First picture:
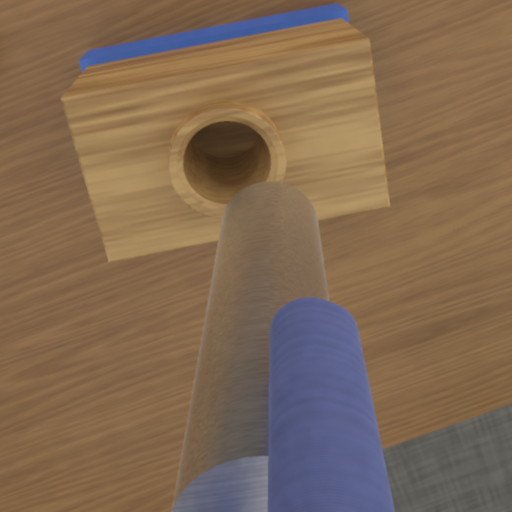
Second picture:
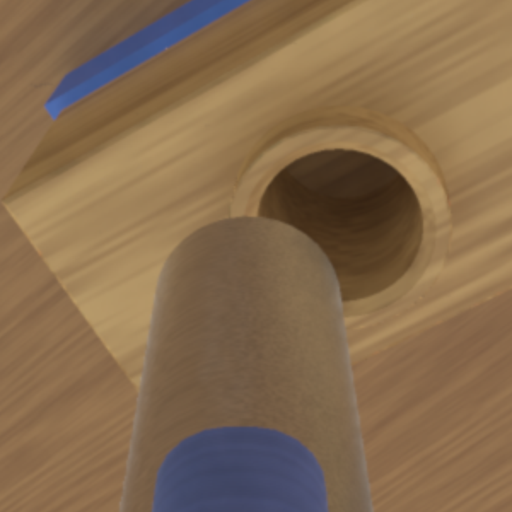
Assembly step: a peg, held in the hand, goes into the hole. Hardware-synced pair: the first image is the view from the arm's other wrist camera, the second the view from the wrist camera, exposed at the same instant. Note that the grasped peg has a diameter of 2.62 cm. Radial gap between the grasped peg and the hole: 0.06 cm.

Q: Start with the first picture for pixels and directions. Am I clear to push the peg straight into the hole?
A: Not yet. Tilt the peg's back end 5.1 deg right, pivoting on its leading end. Shift the peg 0.0098 m left and 0.0080 m closer to the camera. Then slide it straight in.
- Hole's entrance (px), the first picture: (227, 165)
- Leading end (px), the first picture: (269, 226)
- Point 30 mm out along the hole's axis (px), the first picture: (230, 203)
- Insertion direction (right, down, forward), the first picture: [-0.09, -0.35, 0.93]
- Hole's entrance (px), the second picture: (339, 231)
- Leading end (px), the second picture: (247, 302)
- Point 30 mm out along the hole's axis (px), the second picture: (335, 318)
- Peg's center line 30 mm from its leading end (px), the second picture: (247, 409)
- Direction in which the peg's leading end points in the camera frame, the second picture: [0.00, -0.35, 0.94]
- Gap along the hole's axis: 0.0308 m
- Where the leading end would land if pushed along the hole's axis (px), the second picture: (263, 215)
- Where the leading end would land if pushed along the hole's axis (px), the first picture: (261, 185)
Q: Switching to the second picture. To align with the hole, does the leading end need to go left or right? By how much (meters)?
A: Right, 0.0125 m
